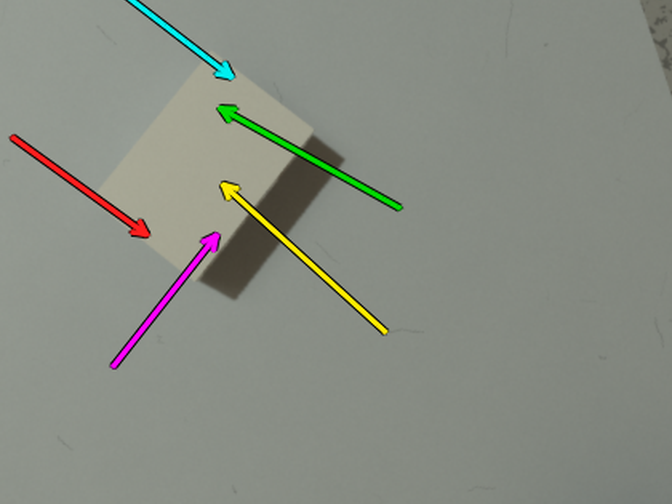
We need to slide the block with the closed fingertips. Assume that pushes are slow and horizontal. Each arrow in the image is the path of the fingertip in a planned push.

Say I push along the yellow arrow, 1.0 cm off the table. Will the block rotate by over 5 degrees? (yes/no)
no
